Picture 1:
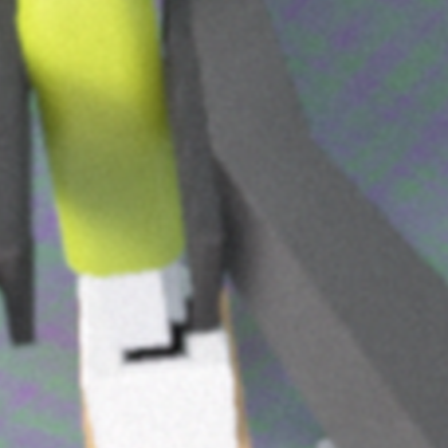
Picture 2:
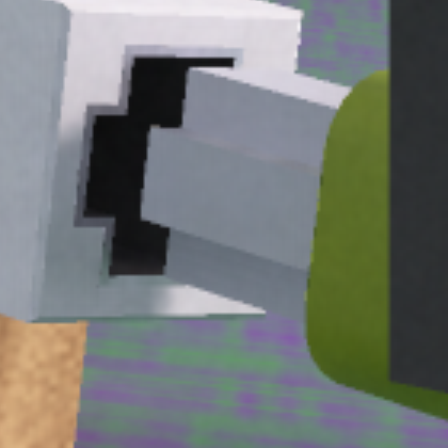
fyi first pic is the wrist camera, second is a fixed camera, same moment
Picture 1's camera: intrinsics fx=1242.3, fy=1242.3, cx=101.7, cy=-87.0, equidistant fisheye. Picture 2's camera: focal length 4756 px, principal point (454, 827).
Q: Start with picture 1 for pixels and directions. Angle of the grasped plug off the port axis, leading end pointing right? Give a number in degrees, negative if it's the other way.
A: 1
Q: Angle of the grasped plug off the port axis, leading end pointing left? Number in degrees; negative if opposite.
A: -1
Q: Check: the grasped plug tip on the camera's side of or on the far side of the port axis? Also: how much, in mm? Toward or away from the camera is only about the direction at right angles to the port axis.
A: Camera's side, 0.1 mm
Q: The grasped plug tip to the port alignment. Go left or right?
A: Right
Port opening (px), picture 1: (152, 320)
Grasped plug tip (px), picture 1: (137, 310)
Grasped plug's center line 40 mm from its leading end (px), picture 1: (95, 47)
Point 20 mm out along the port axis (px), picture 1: (136, 204)
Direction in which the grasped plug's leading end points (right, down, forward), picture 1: [0.12, 0.85, 0.51]
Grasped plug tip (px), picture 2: (219, 172)
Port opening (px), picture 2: (171, 166)
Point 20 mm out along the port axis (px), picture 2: (407, 238)
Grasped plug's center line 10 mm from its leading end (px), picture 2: (337, 207)
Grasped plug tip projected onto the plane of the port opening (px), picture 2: (193, 164)
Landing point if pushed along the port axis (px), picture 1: (139, 322)
